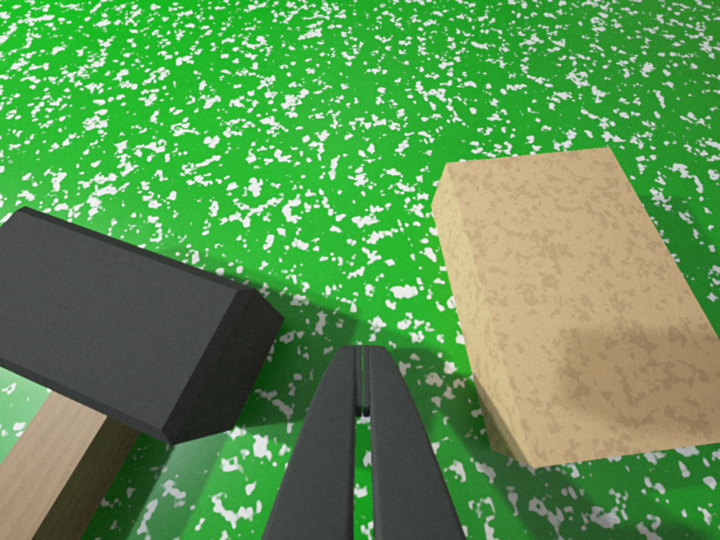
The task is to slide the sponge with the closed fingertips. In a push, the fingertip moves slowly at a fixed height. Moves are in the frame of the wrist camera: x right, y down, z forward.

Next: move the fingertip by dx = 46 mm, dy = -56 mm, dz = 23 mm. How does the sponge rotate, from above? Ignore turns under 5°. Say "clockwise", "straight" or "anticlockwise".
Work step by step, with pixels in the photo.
The push goes from (362, 349) to (471, 202).
In the photo, it goes mostly up.
The center of mass is at (554, 288). Projected to the push's height, it's at (564, 282).
The push's line passes left of the center of mass.
Pushing up, left of the center of mass, turns it clockwise.
Answer: clockwise
